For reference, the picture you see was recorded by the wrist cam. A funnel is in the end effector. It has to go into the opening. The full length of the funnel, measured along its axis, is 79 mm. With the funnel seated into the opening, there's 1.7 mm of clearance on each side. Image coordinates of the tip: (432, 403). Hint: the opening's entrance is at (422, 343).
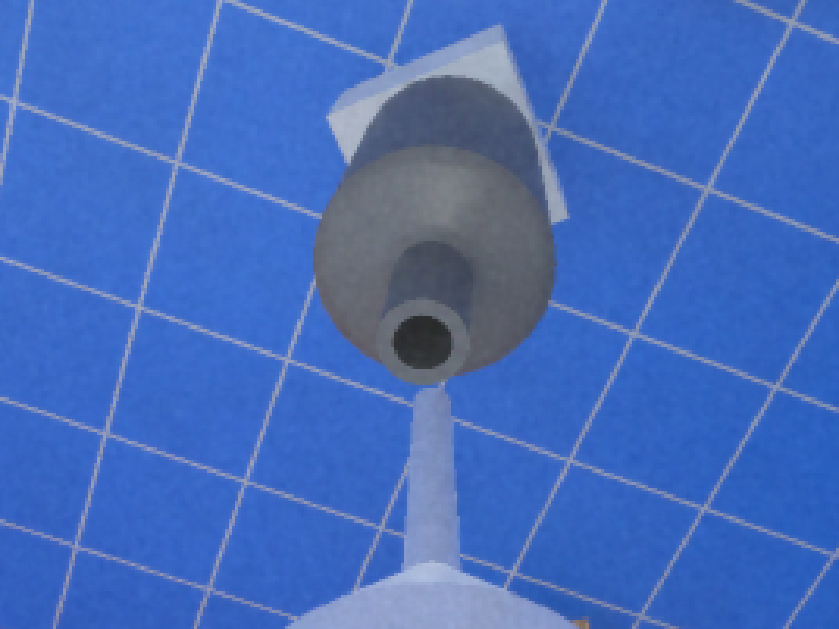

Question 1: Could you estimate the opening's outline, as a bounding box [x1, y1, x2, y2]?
[393, 315, 452, 370]
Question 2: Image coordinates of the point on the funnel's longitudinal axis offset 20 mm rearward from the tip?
(432, 471)
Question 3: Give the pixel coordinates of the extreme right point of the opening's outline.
(452, 346)
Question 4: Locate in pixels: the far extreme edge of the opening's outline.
(419, 369)
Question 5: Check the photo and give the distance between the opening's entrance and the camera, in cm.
18.1 cm
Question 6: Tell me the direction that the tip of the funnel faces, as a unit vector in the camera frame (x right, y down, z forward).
[0.00, -0.46, 0.89]
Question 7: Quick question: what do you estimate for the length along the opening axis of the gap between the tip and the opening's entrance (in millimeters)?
21.5
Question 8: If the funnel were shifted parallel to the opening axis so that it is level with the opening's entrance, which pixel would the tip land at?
(438, 348)
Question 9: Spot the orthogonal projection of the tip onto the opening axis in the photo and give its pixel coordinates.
(414, 397)
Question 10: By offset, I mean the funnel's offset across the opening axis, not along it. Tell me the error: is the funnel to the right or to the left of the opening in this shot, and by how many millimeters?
To the right, 2.9 millimeters
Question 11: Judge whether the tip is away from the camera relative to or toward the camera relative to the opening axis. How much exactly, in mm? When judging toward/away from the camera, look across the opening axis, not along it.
0.7 mm away
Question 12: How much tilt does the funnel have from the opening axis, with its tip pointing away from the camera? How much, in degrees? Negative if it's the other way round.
-1
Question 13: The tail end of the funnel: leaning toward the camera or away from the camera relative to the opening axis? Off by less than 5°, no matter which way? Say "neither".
neither
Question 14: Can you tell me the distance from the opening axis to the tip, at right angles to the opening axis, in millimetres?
3.0
